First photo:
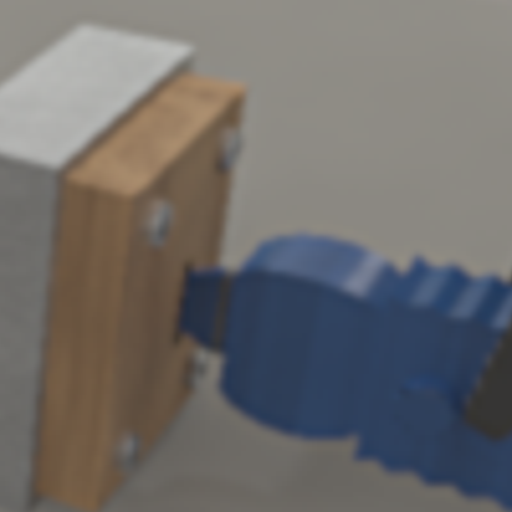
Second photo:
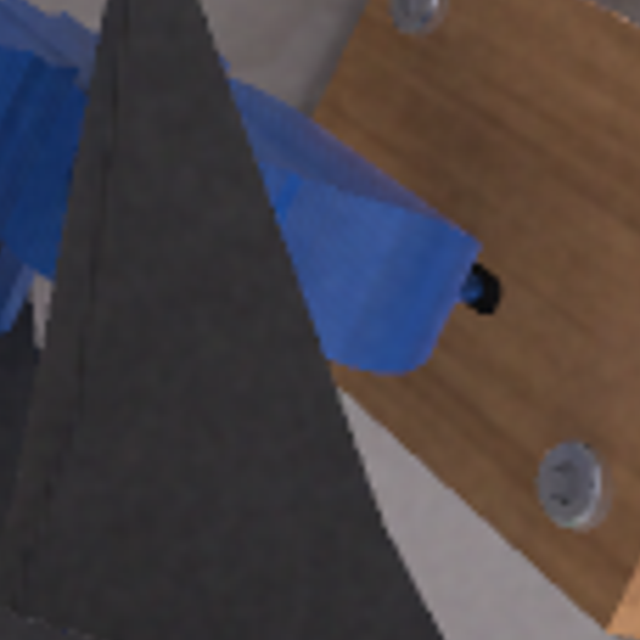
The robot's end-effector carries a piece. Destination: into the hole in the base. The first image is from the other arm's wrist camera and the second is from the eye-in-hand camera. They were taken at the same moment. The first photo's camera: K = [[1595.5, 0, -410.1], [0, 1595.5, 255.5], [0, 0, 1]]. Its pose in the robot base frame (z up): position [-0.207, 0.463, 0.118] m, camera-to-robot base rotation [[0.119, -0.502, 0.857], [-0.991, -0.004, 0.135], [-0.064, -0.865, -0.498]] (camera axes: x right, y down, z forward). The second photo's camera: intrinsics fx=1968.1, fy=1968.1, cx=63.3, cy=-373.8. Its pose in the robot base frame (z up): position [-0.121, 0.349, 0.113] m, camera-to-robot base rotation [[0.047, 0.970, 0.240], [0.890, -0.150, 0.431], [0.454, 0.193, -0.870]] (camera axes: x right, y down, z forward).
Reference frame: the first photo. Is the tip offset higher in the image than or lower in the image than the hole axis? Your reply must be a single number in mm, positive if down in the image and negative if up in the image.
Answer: 0

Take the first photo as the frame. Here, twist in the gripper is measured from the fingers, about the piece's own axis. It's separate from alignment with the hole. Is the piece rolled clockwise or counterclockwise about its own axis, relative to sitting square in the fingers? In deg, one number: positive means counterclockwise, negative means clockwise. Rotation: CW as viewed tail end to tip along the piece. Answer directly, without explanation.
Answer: 22
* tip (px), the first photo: (185, 301)
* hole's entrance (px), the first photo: (183, 302)
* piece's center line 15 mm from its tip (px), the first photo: (323, 341)
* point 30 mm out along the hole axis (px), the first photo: (474, 387)
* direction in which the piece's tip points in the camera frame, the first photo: [-0.77, -0.27, 0.57]
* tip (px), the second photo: (442, 265)
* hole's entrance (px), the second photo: (443, 262)
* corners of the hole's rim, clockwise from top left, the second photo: (401, 205), (507, 284), (489, 322), (384, 240)
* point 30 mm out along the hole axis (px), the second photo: (93, 142)
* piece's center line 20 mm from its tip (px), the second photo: (218, 189)
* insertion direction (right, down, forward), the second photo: [0.78, 0.39, 0.49]
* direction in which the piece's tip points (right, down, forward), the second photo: [0.78, 0.39, 0.49]
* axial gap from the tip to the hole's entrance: 0 mm
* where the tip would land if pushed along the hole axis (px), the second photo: (444, 265)
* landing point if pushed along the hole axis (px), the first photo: (184, 300)
